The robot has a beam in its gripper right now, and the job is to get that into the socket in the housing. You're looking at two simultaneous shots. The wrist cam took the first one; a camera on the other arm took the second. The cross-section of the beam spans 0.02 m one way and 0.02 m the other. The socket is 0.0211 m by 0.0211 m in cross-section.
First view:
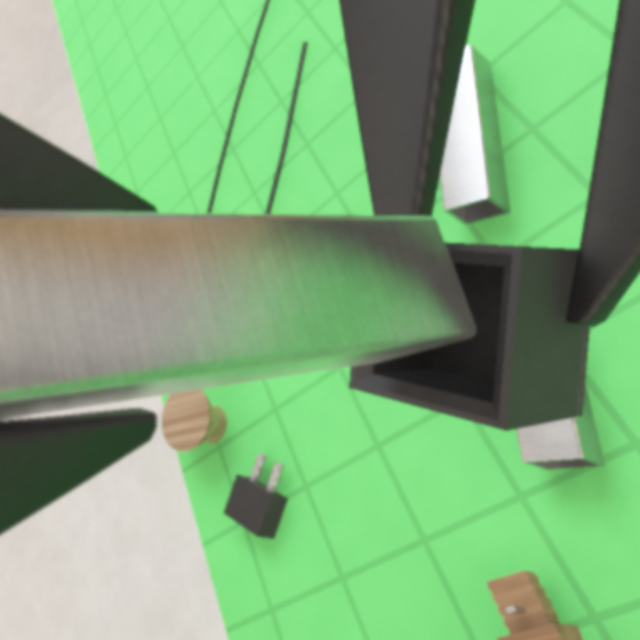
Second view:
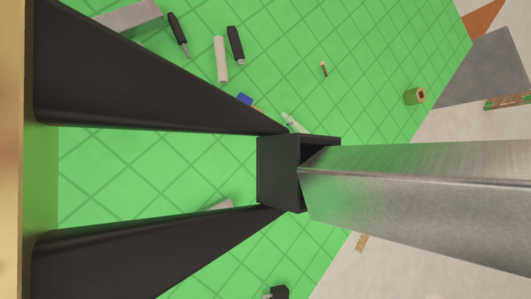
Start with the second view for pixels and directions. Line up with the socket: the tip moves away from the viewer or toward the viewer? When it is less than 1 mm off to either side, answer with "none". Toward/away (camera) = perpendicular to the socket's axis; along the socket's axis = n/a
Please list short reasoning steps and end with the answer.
The second view: tip at (319, 181), socket at (321, 171)
The first view: tip at (400, 292), socket at (425, 325)
Let g be the gap along the axis, d the offset away from the second view's camera, and s the offset downward in the second view
s ≈ 3.8 mm
In the second view it looks -0.7 mm out along the axis: 0.82 g + 0.57 d - 0.02 s = -0.7
In the first view it looks -5.6 mm across the axis (down is positive): 0.95 d - 0.31 s = -5.6
Solving: g = 2.5 mm, d = -4.7 mm
So: Away

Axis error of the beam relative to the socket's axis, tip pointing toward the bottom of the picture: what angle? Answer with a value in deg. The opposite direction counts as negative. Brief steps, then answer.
Tip at (319, 181)
30 mm back along its center line: (422, 192)
If it were straight, that would be at (420, 193)
The difference has a component of 0.6 px toward the top of the picture
At about 4.04 px/mm, that's 0.6 / 4.04 = 0.1 mm
Its back end leans asin(0.1 / 30) = 0° that way
So: 0

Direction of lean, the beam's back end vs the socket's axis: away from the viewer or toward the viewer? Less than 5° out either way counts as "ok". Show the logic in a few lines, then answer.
Tip at (319, 181)
30 mm back along its center line: (422, 192)
If it were straight, that would be at (420, 193)
The difference has a component of 1.4 px away from the viewer
At about 1.15 px/mm, that's 1.4 / 1.15 = 1.2 mm
Its back end leans asin(1.2 / 30) = 2° that way, so its tip points toward the viewer
So: ok

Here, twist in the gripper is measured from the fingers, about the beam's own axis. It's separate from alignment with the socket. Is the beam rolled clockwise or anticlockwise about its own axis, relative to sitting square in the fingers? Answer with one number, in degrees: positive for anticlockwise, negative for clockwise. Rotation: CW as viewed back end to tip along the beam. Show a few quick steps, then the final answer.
Across its tip, its midline runs from (312, 155) to (325, 205)
Square in the fingers, that would run from (318, 153) to (320, 209)
So it's rolled about 20° anticlockwise
So: 20

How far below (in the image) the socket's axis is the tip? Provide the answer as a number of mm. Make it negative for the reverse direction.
3.8

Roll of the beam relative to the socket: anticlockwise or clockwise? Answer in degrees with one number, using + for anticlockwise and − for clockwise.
24
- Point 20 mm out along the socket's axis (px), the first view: (344, 329)
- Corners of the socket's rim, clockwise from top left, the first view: (373, 256), (497, 266), (485, 404), (365, 374)
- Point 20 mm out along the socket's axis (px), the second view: (376, 175)
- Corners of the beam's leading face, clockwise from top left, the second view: (295, 168), (327, 144), (338, 191), (310, 221)
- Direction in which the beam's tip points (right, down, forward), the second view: [-0.68, 0.01, 0.74]
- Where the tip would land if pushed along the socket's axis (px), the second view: (313, 180)
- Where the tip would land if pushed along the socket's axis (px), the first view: (409, 292)

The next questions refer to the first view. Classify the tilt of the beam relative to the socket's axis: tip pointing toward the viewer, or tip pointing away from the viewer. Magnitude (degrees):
0°
